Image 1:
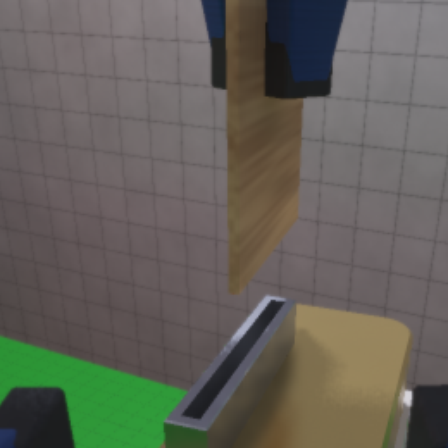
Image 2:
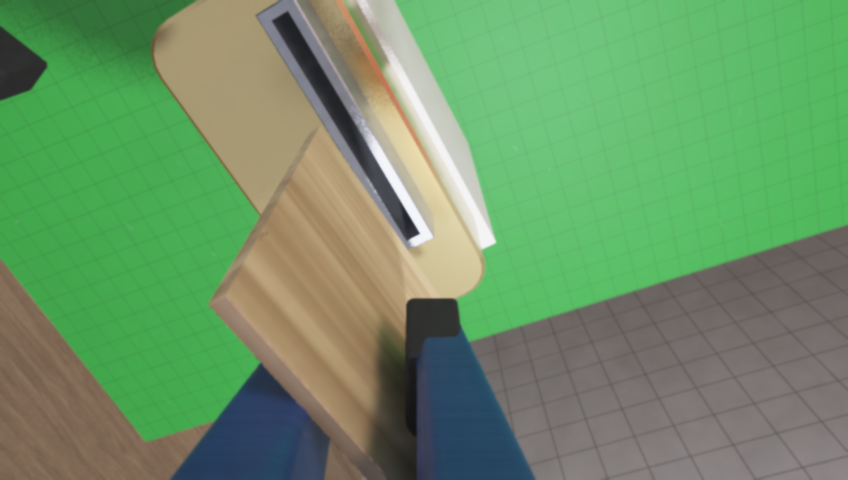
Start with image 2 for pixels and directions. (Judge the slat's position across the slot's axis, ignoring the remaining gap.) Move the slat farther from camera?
No

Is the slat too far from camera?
Yes

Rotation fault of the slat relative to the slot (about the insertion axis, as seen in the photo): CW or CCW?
CCW

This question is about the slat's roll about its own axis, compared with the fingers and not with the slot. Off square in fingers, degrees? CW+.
-31°

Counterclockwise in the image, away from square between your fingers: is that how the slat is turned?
Yes

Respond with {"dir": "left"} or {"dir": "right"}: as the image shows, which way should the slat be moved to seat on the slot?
{"dir": "left"}
